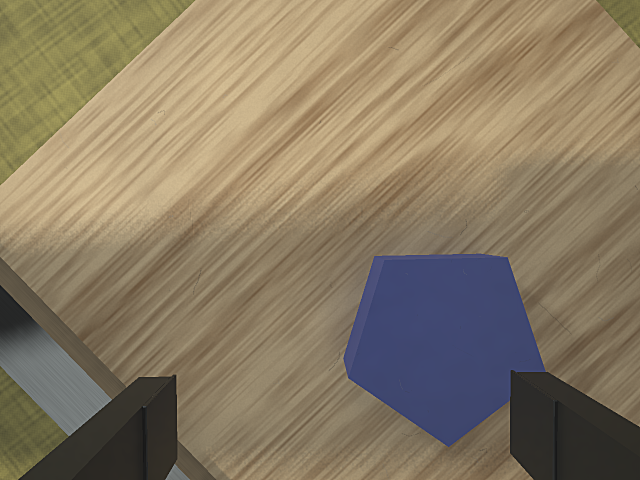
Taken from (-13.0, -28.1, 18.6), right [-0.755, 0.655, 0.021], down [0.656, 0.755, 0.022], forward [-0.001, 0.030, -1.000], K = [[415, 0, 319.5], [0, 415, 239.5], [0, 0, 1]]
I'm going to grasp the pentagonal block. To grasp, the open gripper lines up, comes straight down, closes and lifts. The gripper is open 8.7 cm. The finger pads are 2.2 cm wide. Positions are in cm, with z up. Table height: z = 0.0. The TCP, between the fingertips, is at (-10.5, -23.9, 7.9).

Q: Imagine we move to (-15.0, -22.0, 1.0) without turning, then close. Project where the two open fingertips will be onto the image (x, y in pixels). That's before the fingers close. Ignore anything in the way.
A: (339, 309) and (541, 307)

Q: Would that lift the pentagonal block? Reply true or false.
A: true

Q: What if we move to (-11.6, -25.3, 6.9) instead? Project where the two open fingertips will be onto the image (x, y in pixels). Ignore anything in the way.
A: (184, 339) and (491, 335)

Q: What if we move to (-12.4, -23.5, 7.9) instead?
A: (243, 383) and (574, 379)

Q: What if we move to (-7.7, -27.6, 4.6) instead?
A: (72, 348) and (331, 345)

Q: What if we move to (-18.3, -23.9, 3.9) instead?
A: (378, 223) and (620, 221)

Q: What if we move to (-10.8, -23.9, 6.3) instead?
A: (200, 387) and (491, 383)

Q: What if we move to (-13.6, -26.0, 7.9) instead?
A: (215, 276) and (548, 274)

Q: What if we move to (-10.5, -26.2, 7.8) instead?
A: (119, 349) and (452, 345)

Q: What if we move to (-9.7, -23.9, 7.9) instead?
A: (152, 437) and (485, 432)
